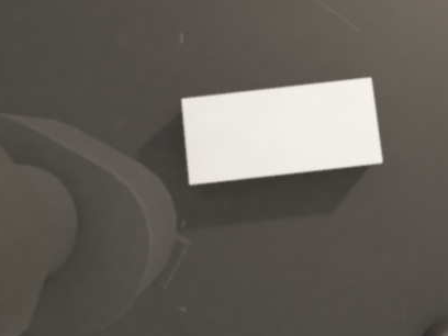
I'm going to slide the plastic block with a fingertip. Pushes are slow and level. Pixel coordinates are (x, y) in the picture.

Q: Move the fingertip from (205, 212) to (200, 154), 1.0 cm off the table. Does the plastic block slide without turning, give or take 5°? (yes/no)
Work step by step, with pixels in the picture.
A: In the picture, it goes mostly up.
The center of mass is at (281, 131).
The push's line passes left of the center of mass.
Pushing up, left of the center of mass, turns it clockwise.
Answer: no
